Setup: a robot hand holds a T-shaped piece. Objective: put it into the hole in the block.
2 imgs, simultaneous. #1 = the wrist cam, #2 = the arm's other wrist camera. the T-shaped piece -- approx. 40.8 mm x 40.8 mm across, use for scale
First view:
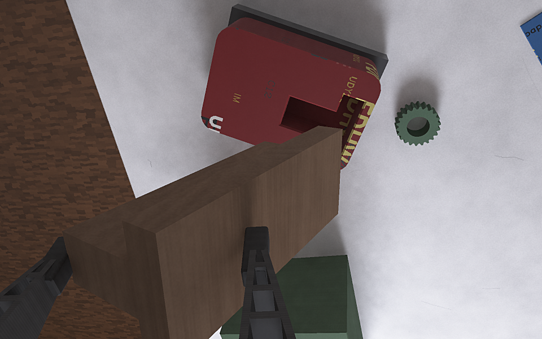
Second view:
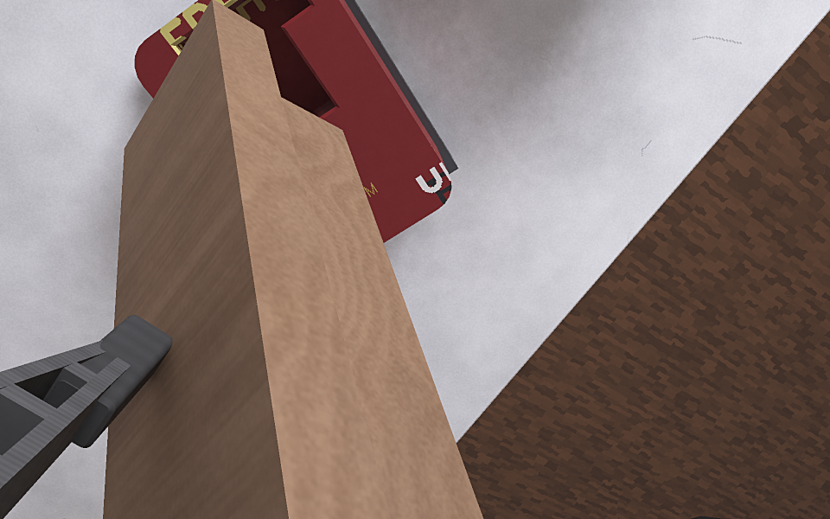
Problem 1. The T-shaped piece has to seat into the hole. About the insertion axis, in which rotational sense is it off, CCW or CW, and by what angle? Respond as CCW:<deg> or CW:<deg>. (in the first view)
CCW:20.5
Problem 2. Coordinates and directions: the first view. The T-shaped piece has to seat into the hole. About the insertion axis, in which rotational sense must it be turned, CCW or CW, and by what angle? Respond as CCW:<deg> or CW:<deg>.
CW:20.5
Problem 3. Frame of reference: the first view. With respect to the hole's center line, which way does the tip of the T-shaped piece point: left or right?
right
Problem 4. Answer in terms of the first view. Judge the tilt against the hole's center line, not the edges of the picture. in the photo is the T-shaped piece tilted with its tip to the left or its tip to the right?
right
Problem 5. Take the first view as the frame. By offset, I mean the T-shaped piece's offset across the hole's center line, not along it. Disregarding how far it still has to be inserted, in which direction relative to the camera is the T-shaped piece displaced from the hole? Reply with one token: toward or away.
toward
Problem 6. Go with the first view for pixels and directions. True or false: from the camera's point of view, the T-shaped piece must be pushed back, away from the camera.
True
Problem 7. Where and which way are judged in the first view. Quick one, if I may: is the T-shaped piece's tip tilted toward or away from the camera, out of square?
Away
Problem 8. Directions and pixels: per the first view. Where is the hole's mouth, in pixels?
[317, 122]
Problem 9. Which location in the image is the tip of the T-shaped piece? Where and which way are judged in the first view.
[300, 165]
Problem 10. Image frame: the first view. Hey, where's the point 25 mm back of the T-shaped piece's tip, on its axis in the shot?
[272, 182]
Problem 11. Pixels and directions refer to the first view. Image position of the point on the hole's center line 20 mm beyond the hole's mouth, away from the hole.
[315, 136]
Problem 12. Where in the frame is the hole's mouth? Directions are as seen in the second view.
[272, 67]
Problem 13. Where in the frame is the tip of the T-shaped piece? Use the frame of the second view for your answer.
[251, 120]
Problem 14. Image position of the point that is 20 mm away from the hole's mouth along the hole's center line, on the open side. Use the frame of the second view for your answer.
[263, 77]
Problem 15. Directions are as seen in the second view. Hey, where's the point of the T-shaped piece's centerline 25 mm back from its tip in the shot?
[263, 187]
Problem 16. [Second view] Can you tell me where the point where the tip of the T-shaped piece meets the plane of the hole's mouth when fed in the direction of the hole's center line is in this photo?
[280, 81]
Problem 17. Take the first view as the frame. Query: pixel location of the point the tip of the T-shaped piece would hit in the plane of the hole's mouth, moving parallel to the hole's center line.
[310, 119]
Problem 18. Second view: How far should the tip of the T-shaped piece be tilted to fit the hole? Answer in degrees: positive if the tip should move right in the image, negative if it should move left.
+12.0°
